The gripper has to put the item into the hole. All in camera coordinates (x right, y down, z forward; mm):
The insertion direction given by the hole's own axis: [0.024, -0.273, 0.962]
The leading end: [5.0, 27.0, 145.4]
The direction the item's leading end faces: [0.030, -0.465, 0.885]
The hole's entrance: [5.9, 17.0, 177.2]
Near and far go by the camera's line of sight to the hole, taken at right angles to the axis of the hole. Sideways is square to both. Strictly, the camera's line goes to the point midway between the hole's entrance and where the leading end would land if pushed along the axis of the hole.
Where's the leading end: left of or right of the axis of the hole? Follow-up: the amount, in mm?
Left, 0.1 mm

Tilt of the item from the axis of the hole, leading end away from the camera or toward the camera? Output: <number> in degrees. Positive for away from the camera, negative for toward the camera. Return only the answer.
-12

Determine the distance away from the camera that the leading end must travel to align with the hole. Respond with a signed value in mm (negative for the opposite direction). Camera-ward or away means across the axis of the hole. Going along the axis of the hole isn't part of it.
-1.0

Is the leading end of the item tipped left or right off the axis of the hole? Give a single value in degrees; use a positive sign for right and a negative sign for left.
1
